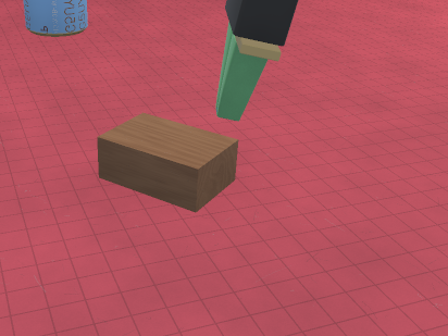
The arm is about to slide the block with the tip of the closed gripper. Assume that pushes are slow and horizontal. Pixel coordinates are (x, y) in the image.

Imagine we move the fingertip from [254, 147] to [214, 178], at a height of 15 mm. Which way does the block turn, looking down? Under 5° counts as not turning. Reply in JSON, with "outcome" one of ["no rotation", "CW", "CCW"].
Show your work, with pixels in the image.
In the image, it goes mostly left.
The center of mass is at [167, 159].
The push's line passes below the center of mass.
Pushing left, below the center of mass, turns it clockwise.
Answer: {"outcome": "CW"}
